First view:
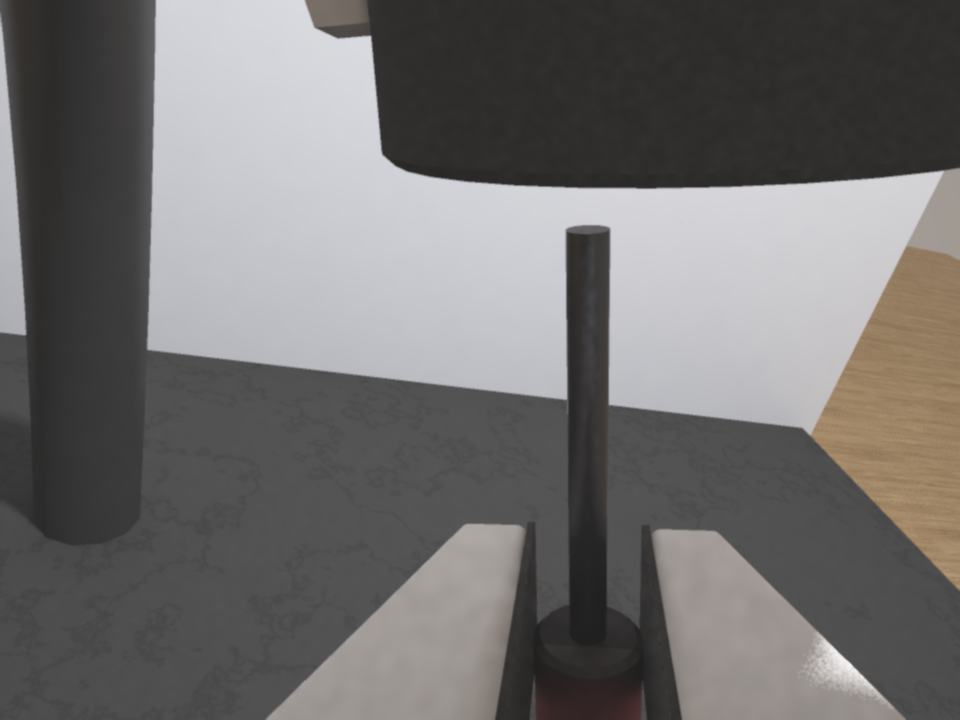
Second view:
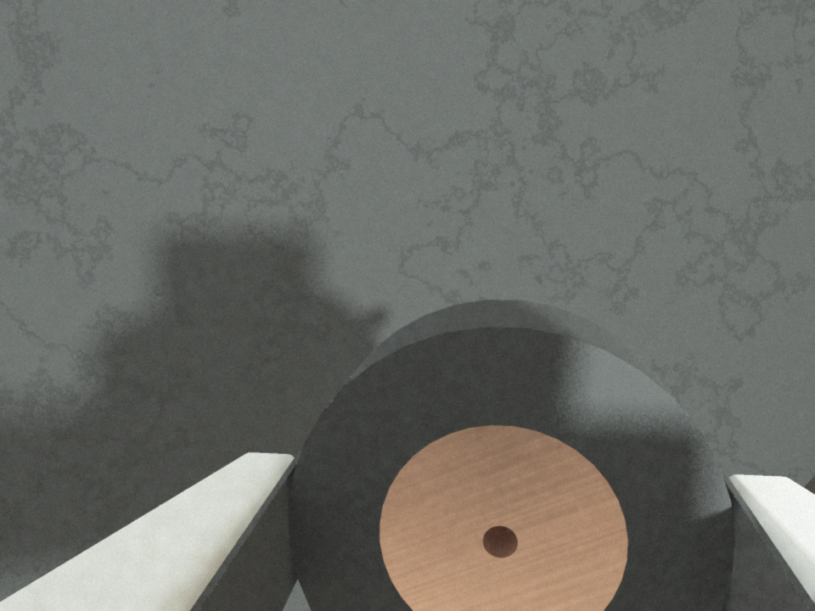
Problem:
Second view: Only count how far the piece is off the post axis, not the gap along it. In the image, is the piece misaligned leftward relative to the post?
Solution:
No
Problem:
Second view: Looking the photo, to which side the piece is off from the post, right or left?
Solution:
Right
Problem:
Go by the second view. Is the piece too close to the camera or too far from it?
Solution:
Too close
